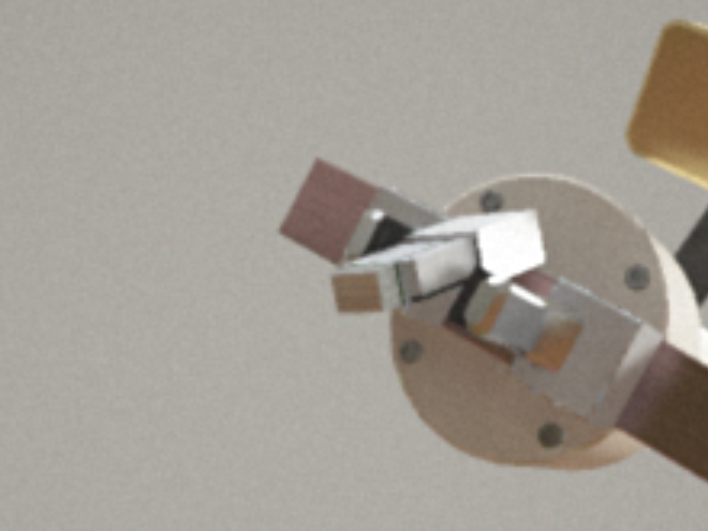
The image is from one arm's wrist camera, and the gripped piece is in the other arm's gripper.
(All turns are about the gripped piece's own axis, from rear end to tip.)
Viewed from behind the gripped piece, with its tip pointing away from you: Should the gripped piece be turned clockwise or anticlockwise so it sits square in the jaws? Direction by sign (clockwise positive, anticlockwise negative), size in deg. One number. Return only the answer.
-30
